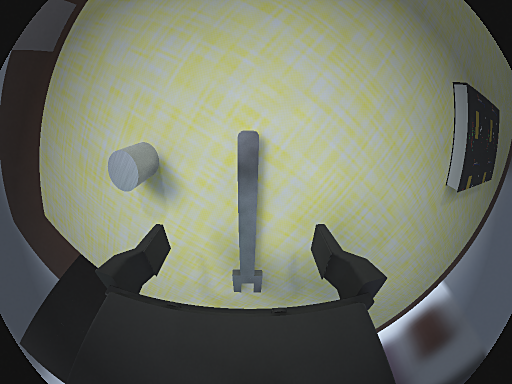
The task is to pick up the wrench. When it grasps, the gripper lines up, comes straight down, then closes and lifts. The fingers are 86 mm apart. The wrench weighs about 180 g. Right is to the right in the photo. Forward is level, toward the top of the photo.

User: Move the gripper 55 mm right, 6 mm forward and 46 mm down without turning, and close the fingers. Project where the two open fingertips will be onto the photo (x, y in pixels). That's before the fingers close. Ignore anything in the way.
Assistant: [257, 195] and [356, 193]

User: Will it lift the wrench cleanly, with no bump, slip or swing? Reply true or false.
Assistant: false

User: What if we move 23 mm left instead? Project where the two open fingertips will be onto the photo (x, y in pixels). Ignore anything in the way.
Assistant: [137, 233] and [273, 239]

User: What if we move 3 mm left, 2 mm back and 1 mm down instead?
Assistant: [164, 239] and [307, 240]
